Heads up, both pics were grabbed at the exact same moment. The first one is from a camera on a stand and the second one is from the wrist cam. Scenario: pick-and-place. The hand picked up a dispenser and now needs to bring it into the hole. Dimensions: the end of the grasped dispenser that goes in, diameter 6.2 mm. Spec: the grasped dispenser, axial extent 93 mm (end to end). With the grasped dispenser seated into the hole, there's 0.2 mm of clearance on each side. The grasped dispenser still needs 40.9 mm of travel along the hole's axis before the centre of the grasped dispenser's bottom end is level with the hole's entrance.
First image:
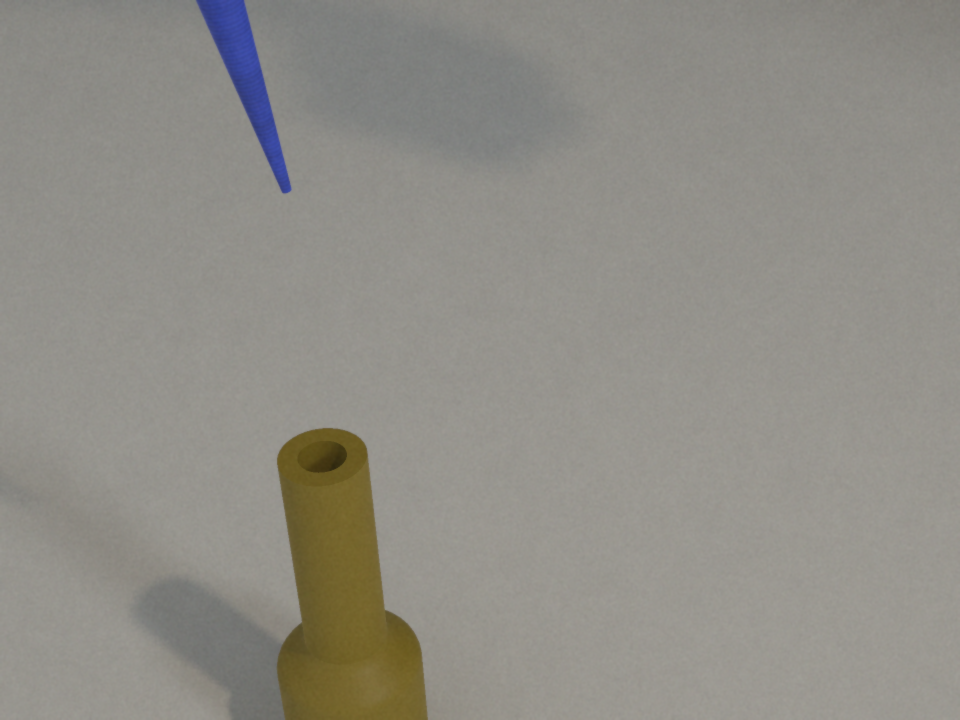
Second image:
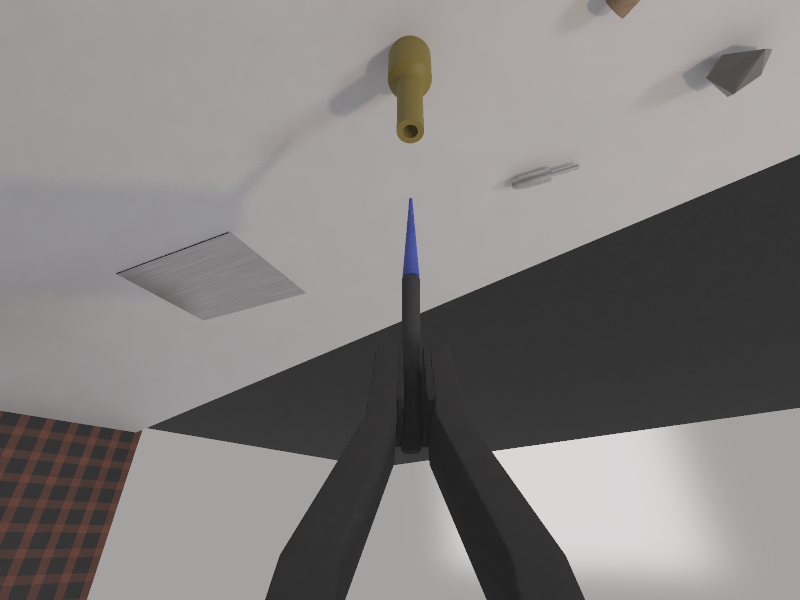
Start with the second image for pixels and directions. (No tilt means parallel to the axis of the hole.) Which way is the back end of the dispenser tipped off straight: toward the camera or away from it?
The back end is tipped away from the camera.
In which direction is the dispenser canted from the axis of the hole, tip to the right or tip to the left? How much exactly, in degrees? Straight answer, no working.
Right, 0.4°
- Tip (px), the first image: x=286, y=190
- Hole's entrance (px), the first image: x=322, y=456
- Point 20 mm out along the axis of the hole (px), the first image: x=306, y=335
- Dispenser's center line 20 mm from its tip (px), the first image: x=234, y=39
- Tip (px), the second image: x=410, y=198
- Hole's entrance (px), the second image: x=410, y=131
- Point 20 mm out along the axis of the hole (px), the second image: x=410, y=162
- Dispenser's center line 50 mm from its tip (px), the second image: x=411, y=320
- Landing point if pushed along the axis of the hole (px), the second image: x=410, y=131
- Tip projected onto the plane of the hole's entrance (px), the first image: x=322, y=455
